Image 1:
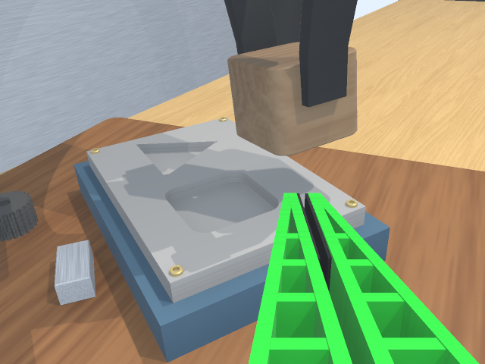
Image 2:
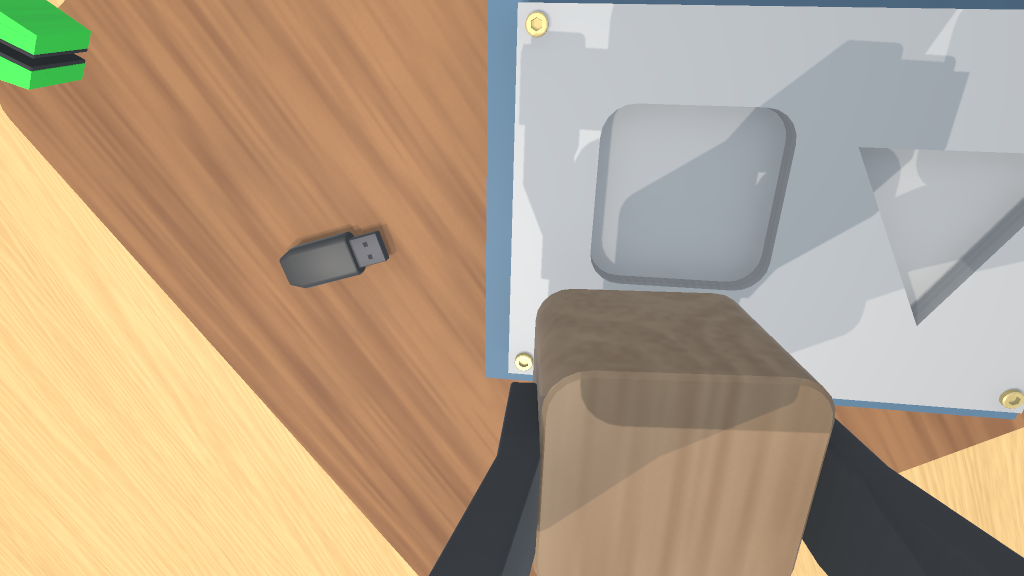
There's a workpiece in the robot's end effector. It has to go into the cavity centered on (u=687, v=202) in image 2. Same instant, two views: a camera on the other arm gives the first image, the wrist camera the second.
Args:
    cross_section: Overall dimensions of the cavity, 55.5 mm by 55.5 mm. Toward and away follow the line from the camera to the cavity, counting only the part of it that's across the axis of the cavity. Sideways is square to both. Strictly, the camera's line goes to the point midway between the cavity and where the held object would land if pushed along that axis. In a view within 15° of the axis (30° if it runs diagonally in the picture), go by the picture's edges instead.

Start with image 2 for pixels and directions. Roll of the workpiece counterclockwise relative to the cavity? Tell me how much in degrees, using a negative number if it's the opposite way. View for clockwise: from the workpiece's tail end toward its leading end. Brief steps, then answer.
Across its leading end, its midline runs from (536, 379) to (727, 385)
Matched to the cavity, that would run from (536, 379) to (727, 385)
So it's rolled about 0°
Answer: 0
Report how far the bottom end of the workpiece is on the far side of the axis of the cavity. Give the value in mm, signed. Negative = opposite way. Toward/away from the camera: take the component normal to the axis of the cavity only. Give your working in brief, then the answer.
Image 2: leading end at (631, 382), cavity at (687, 202)
Image 1: leading end at (295, 132), cavity at (220, 198)
Let g be the gap along the axis, d the offset away from image 2's camera, and s the offset to the right in image 2
s ≈ -33.4 mm
In image 2 it looks 27.2 mm out along the axis: 0.29 g + 0.9 d + 0.32 s = 27.2
In image 1 it looks 33.4 mm out along the axis: 0.86 g + 0.41 d + 0.32 s = 33.4
Solving: g = 36.9 mm, d = 30.2 mm
Answer: 30.2
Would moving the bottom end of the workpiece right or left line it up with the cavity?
Right
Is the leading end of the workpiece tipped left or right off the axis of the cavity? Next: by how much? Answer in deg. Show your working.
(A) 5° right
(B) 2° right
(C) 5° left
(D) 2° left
Leading end at (631, 382)
30 mm back along its center line: (658, 452)
If it were straight, that would be at (645, 455)
The difference has a component of 12.8 px right
At about 4.6 px/mm, that's 12.8 / 4.6 = 2.8 mm
Its tail end leans asin(2.8 / 30) = 5° that way, so its leading end points left
Answer: C
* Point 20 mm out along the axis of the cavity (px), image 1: (218, 168)
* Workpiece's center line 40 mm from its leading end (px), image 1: (289, 61)
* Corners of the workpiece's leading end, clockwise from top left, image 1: (233, 133), (304, 112), (361, 131), (282, 158)
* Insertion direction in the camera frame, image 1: [0.05, 0.87, 0.49]
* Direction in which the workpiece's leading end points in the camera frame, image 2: [0.02, -0.34, 0.94]
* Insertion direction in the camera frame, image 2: [0.11, -0.37, 0.92]
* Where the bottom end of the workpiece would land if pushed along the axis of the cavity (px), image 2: (620, 323)
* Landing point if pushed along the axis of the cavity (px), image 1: (294, 189)
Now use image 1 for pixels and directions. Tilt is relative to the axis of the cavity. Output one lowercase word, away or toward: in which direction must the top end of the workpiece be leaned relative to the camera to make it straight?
toward
